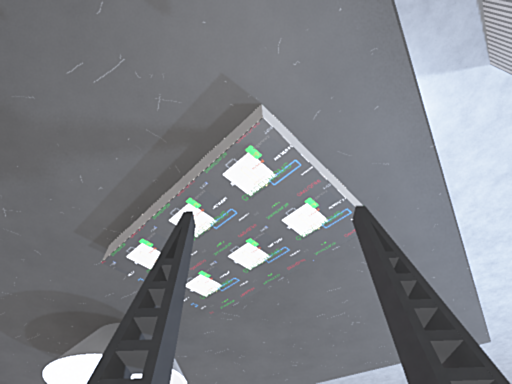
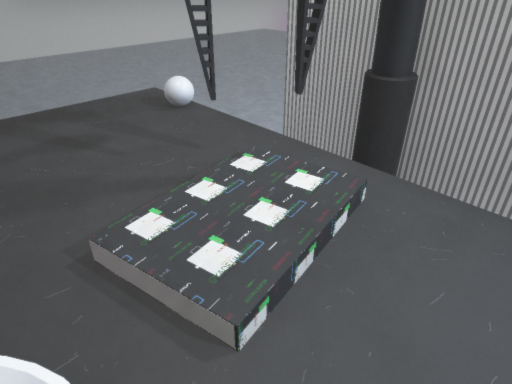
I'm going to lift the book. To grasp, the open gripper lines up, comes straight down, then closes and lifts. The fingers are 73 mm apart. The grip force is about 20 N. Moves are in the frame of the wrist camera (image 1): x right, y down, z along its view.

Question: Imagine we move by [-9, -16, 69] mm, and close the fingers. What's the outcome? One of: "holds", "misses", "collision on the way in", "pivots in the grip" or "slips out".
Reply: collision on the way in

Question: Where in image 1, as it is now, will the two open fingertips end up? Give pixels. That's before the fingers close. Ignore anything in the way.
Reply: [201, 185] and [307, 182]

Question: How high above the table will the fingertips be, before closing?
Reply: 13 mm

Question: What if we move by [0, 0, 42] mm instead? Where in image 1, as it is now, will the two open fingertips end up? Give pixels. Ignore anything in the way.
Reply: [209, 212] and [330, 208]

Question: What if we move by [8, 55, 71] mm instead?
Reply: [226, 287] and [331, 284]

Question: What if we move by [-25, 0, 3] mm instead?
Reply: [141, 217] and [297, 212]

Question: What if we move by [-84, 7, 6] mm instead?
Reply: [21, 231] and [173, 226]
